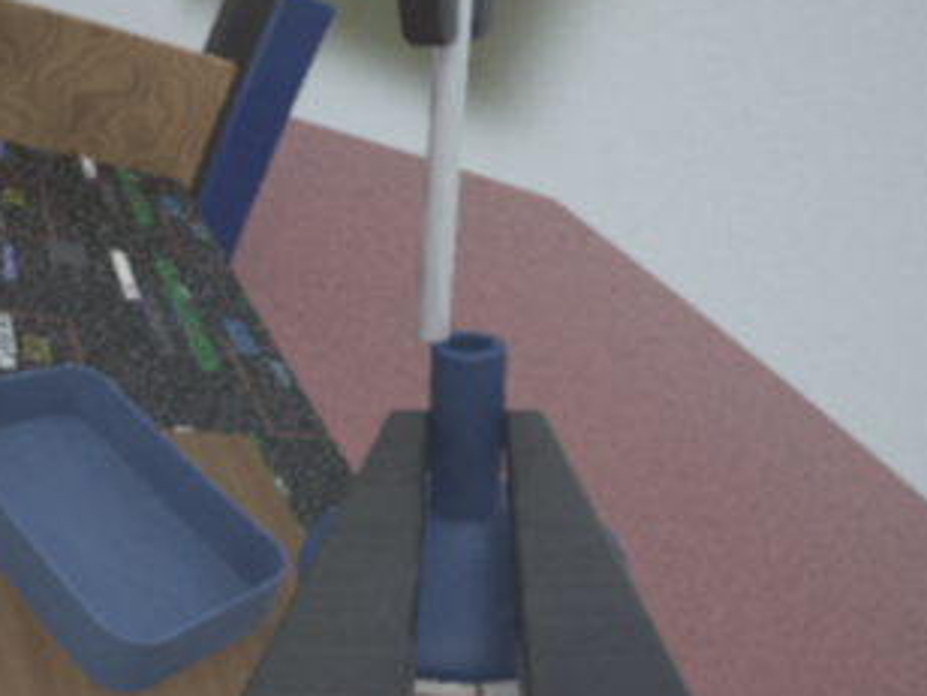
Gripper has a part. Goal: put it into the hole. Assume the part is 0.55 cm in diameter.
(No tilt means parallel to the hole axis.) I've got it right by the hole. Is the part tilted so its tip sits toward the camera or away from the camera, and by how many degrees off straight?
Tip toward the camera, 5°
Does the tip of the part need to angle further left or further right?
Further right
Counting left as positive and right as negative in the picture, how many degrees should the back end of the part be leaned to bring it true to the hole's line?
3°
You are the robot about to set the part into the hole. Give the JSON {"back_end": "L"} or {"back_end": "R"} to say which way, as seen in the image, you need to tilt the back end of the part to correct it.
{"back_end": "L"}
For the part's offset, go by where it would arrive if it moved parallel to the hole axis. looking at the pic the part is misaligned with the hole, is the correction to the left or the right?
to the right
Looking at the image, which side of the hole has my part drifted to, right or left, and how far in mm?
Left, 6 mm
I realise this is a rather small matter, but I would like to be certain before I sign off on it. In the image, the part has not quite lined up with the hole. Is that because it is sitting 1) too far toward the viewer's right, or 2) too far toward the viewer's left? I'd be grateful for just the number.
2
